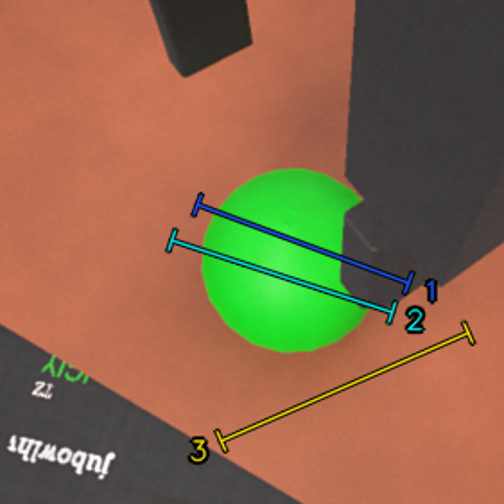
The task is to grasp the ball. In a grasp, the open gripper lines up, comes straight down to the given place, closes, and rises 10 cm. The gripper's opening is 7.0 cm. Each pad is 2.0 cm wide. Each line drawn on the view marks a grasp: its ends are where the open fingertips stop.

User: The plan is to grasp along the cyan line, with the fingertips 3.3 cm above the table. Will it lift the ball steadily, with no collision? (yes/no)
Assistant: yes
